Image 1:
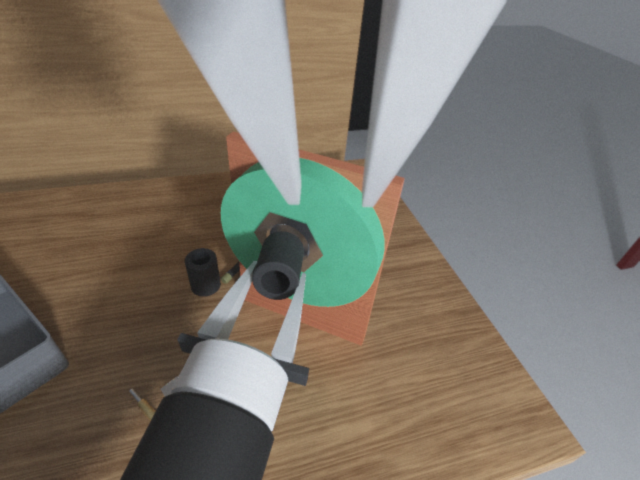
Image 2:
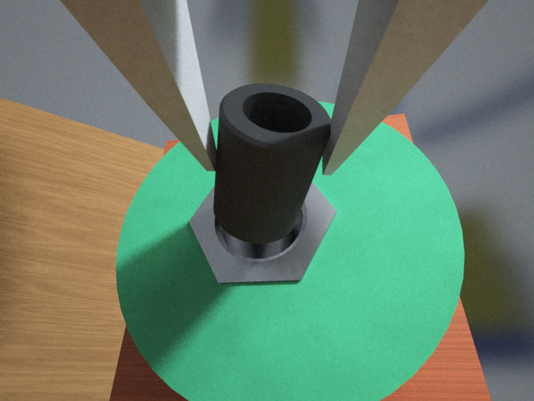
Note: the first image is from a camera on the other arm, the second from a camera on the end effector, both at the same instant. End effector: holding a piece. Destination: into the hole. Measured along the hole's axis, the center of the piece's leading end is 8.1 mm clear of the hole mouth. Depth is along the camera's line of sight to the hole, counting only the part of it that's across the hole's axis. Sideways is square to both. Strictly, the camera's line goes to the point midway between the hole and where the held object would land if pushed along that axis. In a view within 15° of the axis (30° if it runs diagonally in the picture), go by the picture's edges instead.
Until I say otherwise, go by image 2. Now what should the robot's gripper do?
Tilt the piece's back end 22° left and 5° to the near side, pivoting on its leading end. Then slide it straight in.
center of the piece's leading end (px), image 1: (283, 249)
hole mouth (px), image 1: (287, 243)
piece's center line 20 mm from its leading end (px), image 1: (280, 262)
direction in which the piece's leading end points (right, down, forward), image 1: [0.05, -0.51, 0.86]
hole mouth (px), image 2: (259, 216)
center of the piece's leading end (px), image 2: (255, 208)
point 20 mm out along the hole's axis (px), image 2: (250, 193)
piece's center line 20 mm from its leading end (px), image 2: (263, 174)
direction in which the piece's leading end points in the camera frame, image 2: [-0.15, 0.66, 0.74]
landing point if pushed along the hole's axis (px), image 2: (259, 216)
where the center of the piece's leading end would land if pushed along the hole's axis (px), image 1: (287, 243)

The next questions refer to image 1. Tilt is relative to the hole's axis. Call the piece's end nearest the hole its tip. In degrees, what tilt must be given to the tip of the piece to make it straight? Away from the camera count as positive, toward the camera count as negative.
-19°

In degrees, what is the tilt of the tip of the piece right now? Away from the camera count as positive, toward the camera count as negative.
+19°
